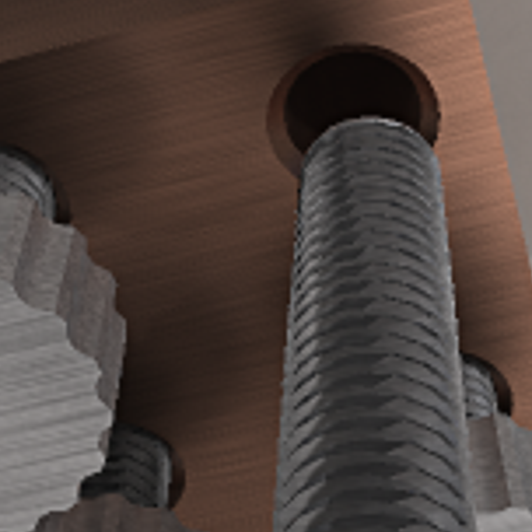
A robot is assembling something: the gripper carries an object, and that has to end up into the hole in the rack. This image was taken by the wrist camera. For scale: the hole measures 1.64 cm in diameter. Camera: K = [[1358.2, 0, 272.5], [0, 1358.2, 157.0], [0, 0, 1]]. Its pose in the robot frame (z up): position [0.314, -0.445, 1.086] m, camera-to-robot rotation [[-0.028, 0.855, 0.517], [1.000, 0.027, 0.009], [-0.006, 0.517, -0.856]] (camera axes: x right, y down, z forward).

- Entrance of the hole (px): (353, 121)
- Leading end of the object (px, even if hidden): (369, 176)
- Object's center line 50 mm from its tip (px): (373, 510)
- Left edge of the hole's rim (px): (283, 128)
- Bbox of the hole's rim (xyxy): [283, 59, 422, 180]
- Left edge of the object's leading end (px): (304, 180)
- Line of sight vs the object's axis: 31.8°
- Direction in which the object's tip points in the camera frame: [0.05, -0.52, 0.86]
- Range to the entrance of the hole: 16.0 cm
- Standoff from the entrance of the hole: 11.5 mm
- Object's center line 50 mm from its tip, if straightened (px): (404, 511)
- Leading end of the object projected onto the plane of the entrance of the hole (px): (364, 124)

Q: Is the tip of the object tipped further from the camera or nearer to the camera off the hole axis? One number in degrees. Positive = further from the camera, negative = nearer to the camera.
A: 0.4

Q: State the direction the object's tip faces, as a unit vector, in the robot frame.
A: [0.00, 0.05, -1.00]

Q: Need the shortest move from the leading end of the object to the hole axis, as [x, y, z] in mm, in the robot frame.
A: [-0.3, -1.4, 0.0]

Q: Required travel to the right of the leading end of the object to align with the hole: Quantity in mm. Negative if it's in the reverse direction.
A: -1.3

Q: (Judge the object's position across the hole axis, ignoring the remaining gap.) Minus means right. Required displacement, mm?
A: 1.3 mm

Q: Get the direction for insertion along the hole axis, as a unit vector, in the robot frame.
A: [0.00, 0.00, -1.00]

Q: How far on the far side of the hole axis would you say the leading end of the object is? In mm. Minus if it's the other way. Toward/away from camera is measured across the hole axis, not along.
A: 0.5

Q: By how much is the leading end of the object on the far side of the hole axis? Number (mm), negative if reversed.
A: 0.5
